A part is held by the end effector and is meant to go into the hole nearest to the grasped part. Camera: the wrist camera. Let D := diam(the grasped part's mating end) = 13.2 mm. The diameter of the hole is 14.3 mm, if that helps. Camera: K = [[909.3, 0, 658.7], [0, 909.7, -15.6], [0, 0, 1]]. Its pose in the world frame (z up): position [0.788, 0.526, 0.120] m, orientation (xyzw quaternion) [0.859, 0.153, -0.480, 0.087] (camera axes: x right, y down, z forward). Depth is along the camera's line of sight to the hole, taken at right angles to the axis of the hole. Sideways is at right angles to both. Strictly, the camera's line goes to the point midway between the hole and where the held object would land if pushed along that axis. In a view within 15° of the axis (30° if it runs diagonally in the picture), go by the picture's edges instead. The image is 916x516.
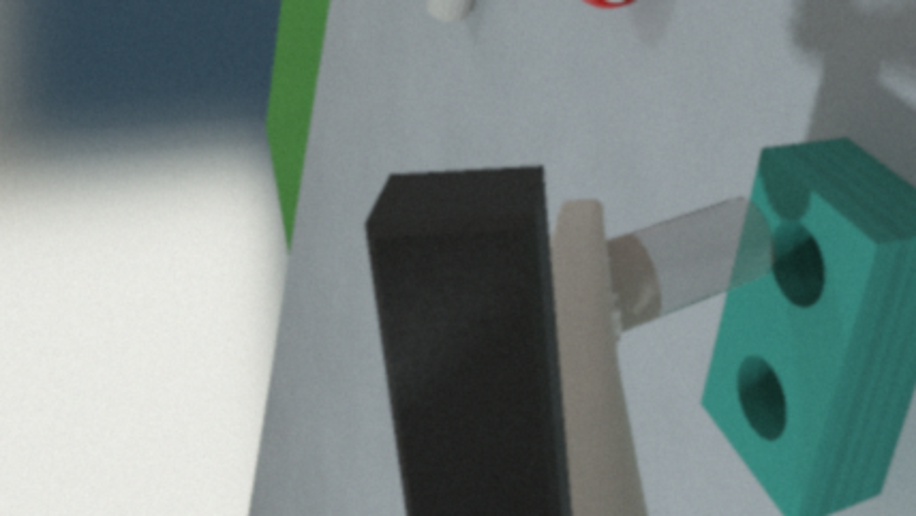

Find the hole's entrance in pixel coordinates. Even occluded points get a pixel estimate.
[796, 263]
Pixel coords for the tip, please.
[753, 234]
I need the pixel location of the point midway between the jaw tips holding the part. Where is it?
[586, 269]
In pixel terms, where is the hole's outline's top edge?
[786, 220]
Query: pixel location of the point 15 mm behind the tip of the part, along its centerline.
[674, 263]
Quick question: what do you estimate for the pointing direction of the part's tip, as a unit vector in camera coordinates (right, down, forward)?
[0.86, -0.17, 0.47]
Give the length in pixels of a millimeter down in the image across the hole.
6.3
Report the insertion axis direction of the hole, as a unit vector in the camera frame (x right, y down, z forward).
[0.85, 0.00, 0.52]
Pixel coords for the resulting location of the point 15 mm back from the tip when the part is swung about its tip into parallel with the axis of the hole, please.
[675, 248]
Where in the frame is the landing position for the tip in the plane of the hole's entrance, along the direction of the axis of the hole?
[795, 226]
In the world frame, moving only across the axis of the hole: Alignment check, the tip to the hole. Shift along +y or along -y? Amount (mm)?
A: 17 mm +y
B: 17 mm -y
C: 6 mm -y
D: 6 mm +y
C
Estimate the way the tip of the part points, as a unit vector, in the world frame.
[-0.01, 0.17, -0.99]
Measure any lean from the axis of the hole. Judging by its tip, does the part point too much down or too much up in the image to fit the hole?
up
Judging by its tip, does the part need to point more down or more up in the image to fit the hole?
down
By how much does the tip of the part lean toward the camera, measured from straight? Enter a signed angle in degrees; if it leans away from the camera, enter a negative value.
6°
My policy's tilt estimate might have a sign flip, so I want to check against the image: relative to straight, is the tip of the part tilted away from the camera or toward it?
The tip is tilted toward the camera.
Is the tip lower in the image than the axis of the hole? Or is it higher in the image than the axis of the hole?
higher
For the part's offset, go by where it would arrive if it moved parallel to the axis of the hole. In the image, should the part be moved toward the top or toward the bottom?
Bottom
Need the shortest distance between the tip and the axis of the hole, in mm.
6
